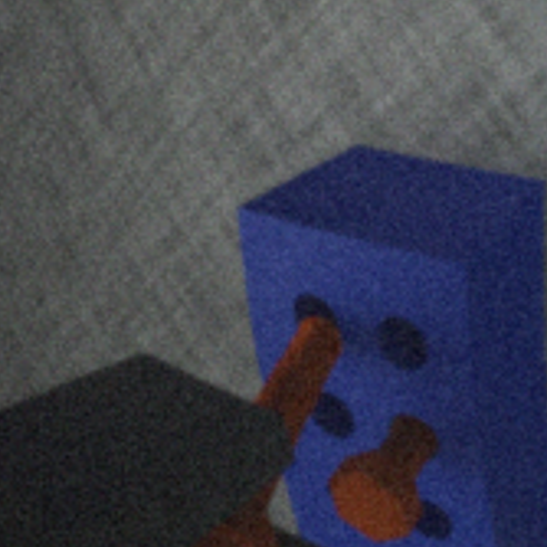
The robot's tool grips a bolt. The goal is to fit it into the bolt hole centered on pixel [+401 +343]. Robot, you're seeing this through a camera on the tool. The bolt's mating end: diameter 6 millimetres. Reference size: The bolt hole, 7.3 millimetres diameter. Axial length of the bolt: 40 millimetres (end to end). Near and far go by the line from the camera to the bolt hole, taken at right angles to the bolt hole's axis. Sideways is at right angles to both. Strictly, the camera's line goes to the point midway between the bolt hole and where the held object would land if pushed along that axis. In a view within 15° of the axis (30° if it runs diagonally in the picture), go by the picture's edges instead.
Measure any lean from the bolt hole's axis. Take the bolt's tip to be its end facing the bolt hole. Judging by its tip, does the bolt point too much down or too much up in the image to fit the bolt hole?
up
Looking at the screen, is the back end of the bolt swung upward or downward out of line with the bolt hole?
downward
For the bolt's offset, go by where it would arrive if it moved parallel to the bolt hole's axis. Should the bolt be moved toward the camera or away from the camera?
toward the camera
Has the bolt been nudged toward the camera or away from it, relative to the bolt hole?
Away from it
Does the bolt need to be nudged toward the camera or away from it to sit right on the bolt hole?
Toward it
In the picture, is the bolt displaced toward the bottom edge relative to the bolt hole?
No
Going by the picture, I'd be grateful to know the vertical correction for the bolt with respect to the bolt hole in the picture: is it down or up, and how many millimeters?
Down, 7 mm
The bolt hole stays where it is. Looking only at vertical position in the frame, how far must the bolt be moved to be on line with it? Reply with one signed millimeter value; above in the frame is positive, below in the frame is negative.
-7 mm
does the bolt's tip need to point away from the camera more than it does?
no
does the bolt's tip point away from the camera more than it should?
yes
